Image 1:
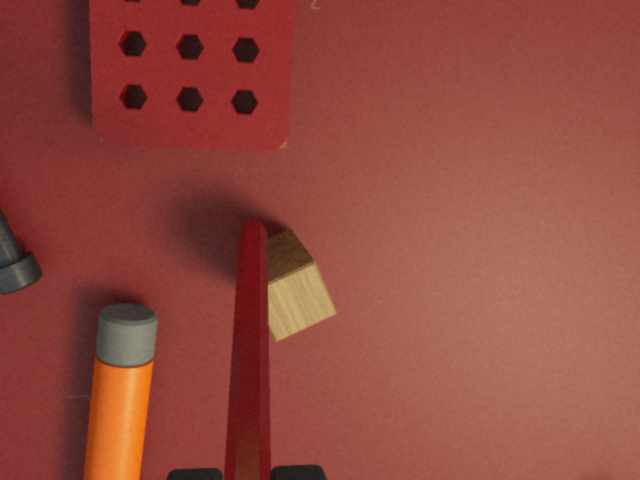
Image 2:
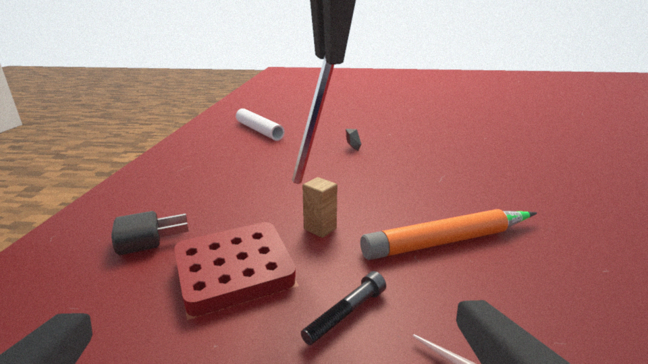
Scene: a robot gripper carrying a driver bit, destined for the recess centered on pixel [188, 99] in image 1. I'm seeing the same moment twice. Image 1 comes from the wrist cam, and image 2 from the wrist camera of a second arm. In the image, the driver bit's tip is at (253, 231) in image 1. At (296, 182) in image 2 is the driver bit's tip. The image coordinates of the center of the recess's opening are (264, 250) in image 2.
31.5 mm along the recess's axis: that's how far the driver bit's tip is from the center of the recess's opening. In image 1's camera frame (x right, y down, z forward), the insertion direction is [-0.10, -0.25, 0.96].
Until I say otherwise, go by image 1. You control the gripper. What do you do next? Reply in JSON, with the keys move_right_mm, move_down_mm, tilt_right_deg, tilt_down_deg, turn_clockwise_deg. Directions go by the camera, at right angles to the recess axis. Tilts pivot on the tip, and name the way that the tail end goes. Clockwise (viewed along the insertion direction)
{"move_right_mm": -15.5, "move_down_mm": -27.3, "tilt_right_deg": 1, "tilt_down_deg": -14, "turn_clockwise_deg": 1}

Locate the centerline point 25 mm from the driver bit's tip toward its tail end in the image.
(251, 291)

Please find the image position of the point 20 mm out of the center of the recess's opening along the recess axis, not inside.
(181, 103)

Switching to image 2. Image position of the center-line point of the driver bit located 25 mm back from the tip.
(306, 144)

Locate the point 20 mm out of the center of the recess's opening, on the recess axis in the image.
(262, 223)

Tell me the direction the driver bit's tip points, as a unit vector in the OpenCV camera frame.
[-0.27, 0.87, 0.42]

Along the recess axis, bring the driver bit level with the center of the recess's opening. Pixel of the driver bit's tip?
(296, 223)

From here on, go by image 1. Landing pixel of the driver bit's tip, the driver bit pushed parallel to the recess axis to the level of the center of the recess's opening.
(252, 203)

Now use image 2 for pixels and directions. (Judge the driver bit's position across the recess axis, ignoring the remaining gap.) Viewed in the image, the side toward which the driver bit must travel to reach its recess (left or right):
Left
